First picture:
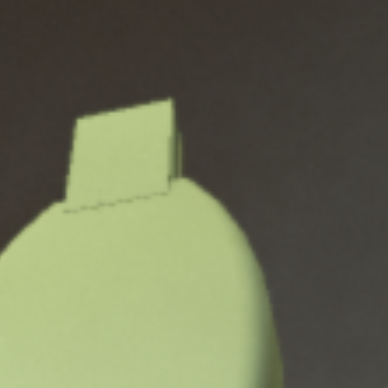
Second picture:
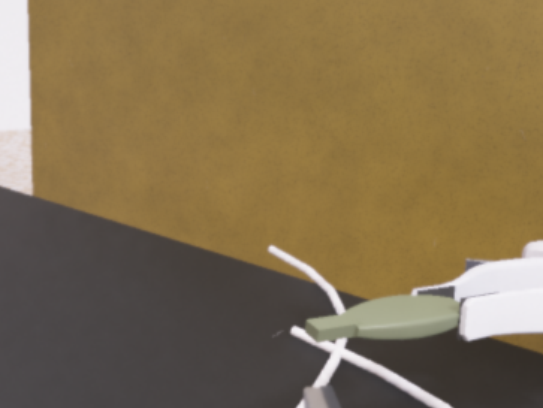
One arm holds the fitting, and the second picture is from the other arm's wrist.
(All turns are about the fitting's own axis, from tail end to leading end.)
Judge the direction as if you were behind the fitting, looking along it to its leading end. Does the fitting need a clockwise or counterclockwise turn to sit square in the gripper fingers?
clockwise
